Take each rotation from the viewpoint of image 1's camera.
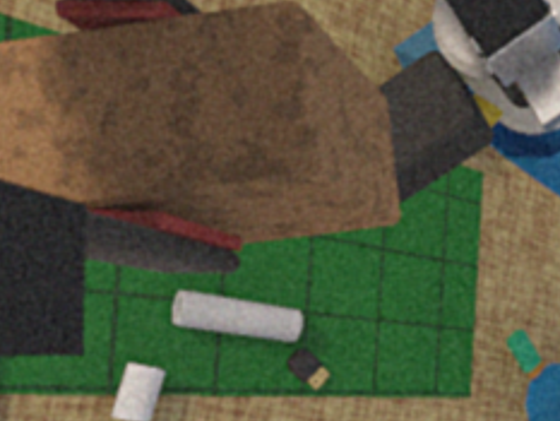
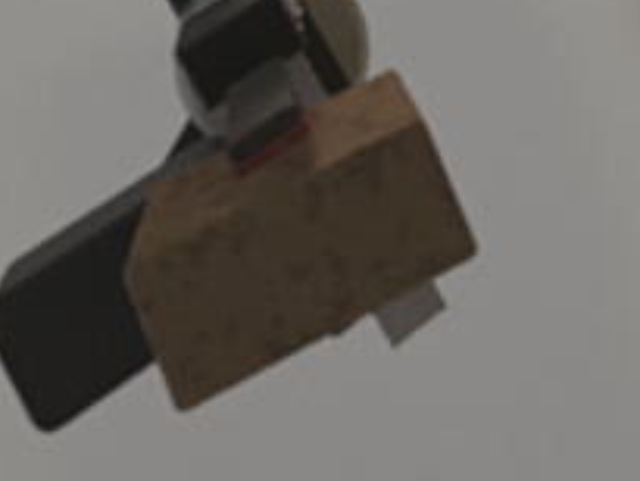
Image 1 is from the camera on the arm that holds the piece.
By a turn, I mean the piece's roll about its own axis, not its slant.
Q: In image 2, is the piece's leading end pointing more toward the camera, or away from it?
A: Toward

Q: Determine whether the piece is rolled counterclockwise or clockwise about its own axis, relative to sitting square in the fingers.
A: Counterclockwise
